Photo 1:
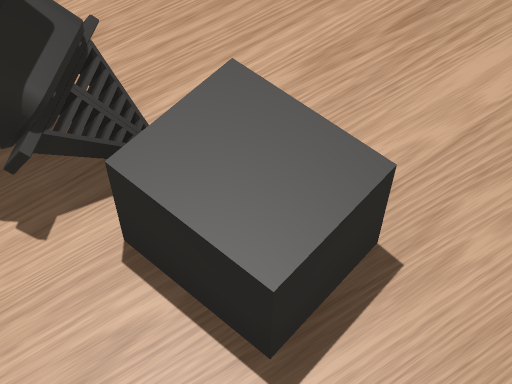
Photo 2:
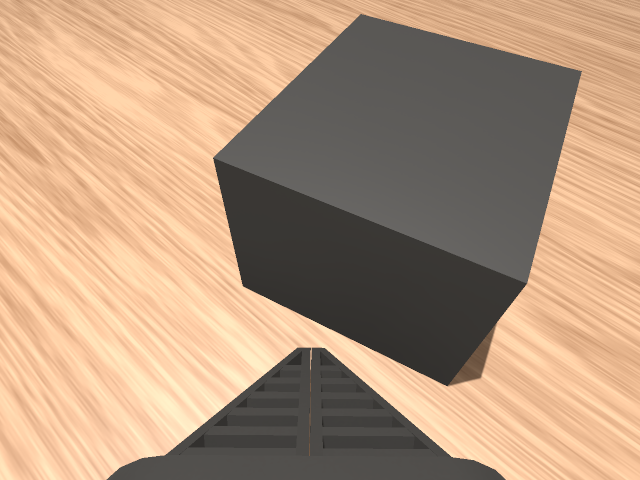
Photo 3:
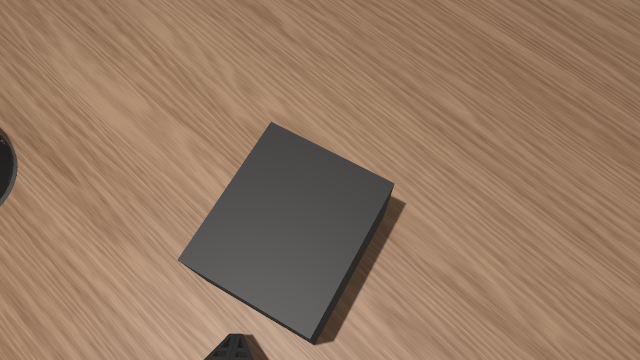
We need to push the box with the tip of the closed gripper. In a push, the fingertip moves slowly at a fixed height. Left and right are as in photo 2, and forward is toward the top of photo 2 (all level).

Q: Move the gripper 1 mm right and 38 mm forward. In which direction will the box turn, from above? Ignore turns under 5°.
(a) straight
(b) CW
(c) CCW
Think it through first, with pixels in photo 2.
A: The push goes from (310, 366) to (314, 265).
In photo 2, it goes mostly up.
The center of mass is at (400, 186). Projected to the push's height, it's at (393, 217).
The push's line passes left of the center of mass.
Pushing up, left of the center of mass, turns it clockwise.
Answer: b

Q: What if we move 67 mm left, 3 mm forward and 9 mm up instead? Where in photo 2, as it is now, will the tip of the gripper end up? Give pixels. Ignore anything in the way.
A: (85, 343)

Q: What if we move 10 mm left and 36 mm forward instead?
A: (285, 270)

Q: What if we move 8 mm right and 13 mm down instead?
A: (334, 381)

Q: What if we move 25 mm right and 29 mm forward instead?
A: (381, 288)
